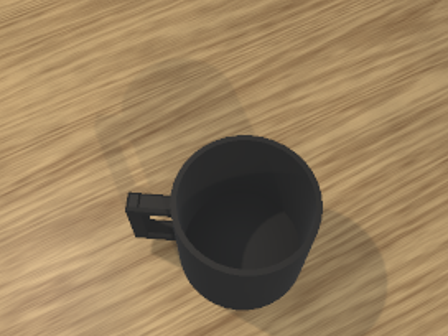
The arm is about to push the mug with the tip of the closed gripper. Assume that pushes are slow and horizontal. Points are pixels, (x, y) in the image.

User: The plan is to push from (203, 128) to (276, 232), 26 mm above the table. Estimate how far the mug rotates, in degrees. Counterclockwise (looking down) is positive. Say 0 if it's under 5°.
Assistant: -46
